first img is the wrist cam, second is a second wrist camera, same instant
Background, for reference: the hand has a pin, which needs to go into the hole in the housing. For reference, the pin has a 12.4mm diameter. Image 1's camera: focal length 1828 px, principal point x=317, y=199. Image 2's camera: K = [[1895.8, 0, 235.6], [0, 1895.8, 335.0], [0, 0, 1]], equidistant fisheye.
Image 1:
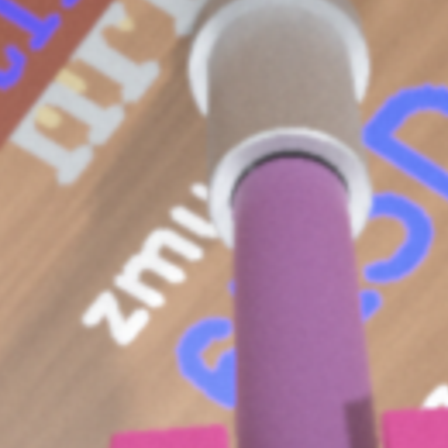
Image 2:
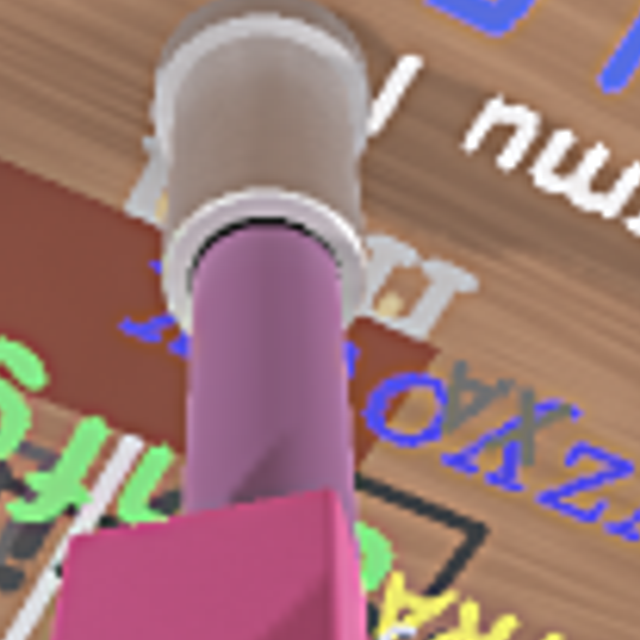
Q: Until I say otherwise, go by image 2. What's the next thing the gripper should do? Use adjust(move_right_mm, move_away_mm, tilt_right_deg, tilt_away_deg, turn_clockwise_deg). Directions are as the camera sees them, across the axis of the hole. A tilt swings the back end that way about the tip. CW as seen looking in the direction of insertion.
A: adjust(-0.2, 0.0, 0, 0, 0)
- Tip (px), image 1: x=290, y=209
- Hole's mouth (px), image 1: x=290, y=202
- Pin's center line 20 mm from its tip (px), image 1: x=298, y=317
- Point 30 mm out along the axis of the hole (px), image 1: x=304, y=371
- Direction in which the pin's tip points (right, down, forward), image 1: [-0.05, -0.52, 0.86]
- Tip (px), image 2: x=266, y=288
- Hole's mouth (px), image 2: x=264, y=281
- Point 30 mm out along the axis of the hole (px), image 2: x=267, y=507
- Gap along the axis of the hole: 1.1 mm
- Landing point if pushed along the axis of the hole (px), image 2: x=266, y=281
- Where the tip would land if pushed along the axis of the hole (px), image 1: x=290, y=203
